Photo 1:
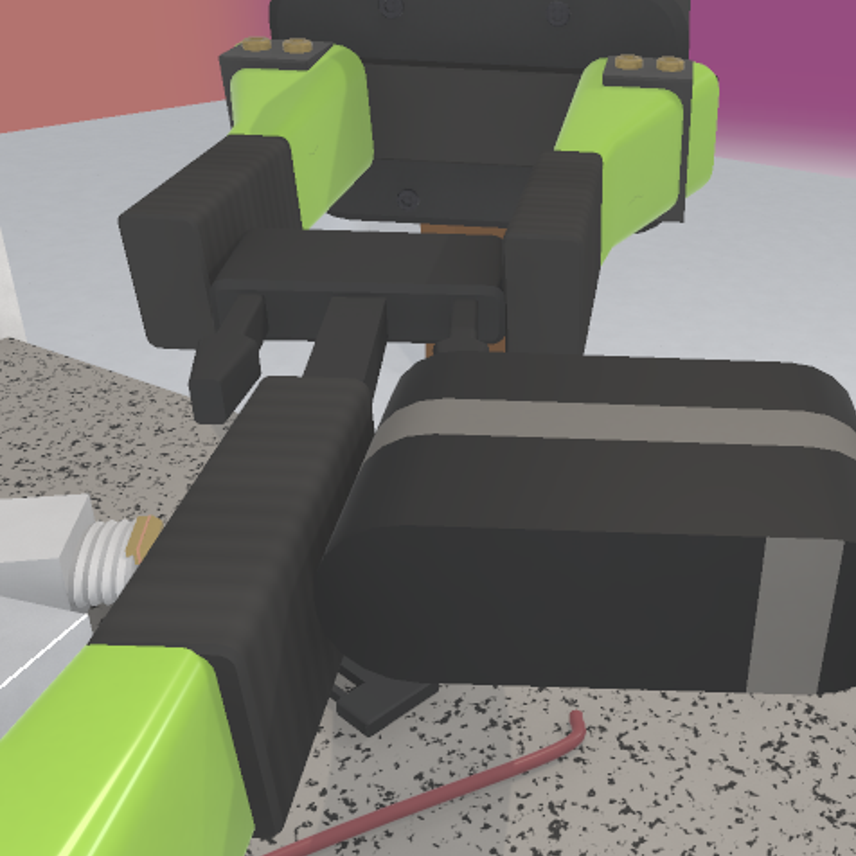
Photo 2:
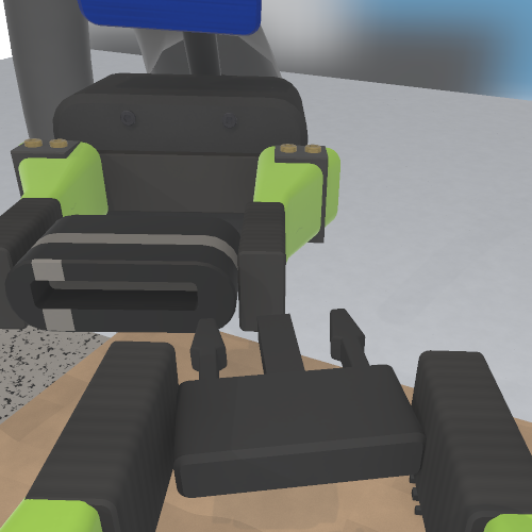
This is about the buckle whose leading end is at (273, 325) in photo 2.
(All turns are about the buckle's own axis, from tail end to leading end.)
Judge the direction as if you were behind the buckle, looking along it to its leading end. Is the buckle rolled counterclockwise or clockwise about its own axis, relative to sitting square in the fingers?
Counterclockwise
